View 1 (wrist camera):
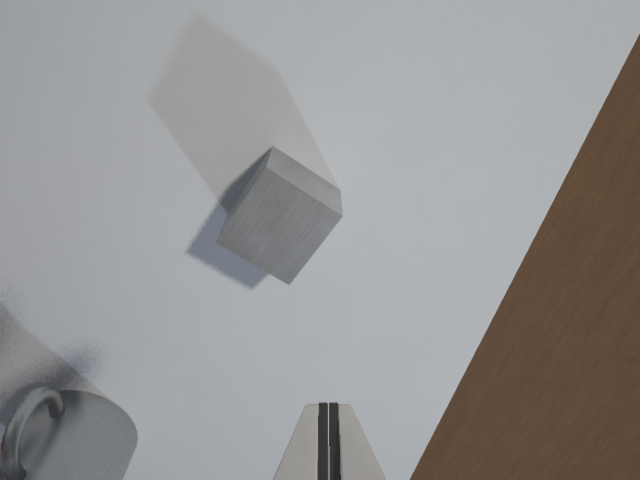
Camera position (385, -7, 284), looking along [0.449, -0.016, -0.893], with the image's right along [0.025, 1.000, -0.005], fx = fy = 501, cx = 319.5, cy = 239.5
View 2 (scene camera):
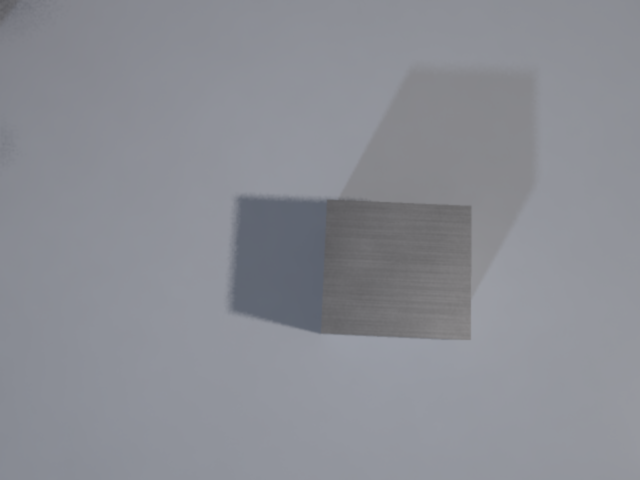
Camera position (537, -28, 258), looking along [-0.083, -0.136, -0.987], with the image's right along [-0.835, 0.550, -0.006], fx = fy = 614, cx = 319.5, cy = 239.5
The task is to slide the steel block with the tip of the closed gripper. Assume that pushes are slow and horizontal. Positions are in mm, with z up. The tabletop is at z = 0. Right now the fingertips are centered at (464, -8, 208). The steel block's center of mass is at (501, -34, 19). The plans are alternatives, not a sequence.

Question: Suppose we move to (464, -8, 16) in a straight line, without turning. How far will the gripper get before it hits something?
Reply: All the way

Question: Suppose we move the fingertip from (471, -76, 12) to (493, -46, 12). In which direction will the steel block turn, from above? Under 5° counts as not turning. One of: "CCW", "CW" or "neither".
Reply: neither

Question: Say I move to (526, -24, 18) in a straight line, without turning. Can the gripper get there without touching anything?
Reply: No.

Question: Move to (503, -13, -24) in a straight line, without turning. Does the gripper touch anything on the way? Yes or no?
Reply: Yes

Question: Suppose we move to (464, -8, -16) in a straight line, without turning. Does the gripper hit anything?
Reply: Yes

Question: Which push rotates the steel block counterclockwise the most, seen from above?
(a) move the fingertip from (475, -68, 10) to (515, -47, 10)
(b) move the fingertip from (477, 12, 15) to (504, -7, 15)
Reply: (a)
